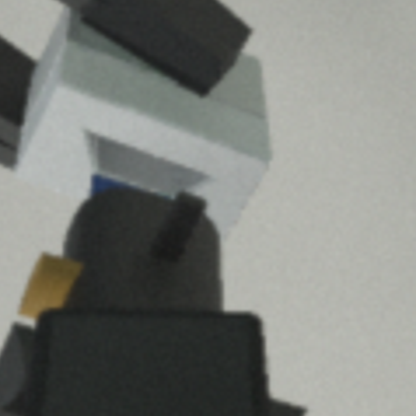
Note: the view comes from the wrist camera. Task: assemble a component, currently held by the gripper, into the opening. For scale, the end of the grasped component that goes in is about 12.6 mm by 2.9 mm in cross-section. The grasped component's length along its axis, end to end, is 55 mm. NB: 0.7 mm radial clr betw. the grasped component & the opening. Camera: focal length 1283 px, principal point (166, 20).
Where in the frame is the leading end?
(143, 200)

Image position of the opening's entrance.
(143, 170)

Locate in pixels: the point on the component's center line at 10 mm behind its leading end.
(141, 262)

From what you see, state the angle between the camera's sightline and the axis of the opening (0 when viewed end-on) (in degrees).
35.4°

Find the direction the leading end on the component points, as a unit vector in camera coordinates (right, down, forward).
[0.00, -0.48, 0.88]

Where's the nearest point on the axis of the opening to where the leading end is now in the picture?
(141, 225)

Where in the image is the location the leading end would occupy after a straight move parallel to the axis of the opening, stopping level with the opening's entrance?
(145, 145)

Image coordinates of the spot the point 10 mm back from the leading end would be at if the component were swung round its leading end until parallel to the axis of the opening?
(141, 262)

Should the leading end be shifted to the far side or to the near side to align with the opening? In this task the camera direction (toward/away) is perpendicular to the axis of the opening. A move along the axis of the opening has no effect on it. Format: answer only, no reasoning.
Far side

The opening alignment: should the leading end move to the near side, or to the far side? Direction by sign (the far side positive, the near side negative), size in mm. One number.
3

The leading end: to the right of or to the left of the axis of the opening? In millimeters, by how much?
0 mm

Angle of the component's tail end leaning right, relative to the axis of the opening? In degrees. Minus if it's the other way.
0.0

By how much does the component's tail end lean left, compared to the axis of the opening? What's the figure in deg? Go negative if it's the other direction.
0.0
